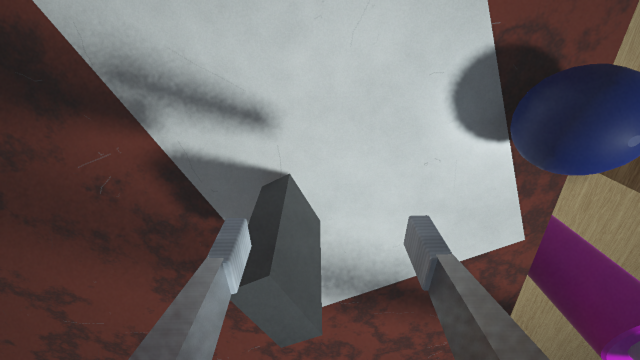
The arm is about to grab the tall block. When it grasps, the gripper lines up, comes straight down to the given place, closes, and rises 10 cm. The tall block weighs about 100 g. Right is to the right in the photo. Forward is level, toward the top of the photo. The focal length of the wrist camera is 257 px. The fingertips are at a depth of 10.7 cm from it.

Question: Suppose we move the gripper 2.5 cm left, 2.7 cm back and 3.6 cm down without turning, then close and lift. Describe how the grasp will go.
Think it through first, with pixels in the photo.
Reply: Open fingertips: [227, 228] and [337, 226]
Their height above the table: 5.1 cm
Way in: clear.
The fingers overlap it by 4.2 cm from their tips.
Width at the pads: 2.8 cm
Once gripped, the pads press on it about 10° from head-on.
Weight: about 100 g
Center of mass: [286, 246], 2.0 cm horizontally from the middle of where it's gripped
The pads can hold that.
Answer: It's held firmly, and lifts cleanly.

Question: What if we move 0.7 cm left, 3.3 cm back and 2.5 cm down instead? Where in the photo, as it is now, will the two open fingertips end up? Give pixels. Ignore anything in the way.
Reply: [255, 249] and [370, 247]

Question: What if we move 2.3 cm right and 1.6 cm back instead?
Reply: [305, 259] and [450, 257]

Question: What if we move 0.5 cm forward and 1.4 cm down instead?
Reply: [255, 202] and [397, 200]

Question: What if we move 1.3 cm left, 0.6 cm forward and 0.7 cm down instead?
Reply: [219, 211] and [371, 209]
